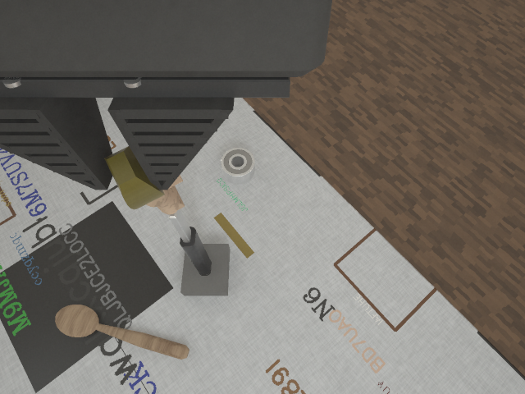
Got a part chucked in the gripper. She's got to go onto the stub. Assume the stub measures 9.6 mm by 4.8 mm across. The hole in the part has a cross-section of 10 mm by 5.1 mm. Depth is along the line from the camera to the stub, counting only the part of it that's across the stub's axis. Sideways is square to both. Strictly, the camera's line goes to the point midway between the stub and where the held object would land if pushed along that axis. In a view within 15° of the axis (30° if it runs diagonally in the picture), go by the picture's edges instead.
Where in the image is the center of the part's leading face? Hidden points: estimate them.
[170, 198]
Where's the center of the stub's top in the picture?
[172, 210]
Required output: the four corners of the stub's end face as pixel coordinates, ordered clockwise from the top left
[171, 204], [175, 204], [174, 216], [169, 216]
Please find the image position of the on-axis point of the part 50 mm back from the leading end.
[140, 179]
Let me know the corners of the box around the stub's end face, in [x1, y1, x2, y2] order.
[169, 204, 175, 216]
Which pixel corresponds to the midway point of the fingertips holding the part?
[135, 177]
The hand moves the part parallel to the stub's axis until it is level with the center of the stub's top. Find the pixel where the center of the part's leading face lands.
[176, 210]
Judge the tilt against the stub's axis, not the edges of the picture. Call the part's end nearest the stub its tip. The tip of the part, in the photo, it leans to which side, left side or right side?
right
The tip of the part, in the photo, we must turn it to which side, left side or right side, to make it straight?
left
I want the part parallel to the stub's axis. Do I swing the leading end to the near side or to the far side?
near side
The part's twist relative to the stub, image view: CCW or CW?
CCW
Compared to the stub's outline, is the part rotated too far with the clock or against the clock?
against
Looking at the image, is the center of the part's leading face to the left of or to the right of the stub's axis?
right
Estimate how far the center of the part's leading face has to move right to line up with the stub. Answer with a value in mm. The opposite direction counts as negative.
-2.1
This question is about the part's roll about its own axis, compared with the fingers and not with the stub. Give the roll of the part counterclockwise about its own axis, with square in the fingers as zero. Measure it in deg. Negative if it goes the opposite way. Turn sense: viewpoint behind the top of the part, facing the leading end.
28
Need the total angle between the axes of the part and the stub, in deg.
16 deg
